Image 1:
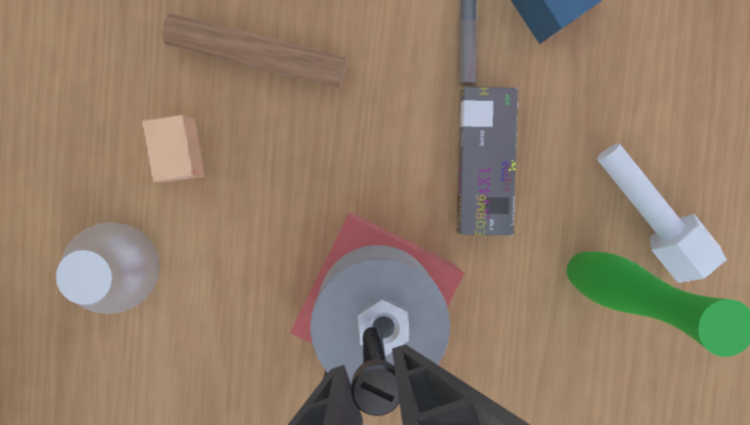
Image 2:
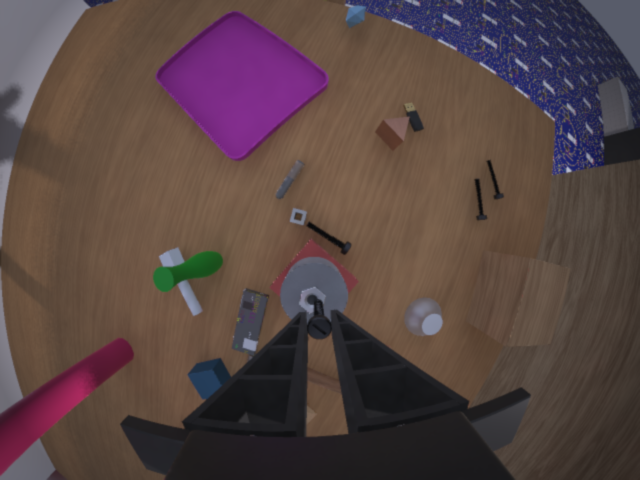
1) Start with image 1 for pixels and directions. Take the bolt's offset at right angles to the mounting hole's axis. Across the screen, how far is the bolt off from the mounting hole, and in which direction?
4.8 mm to the left
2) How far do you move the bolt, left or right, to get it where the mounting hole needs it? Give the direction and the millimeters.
4.8 mm right
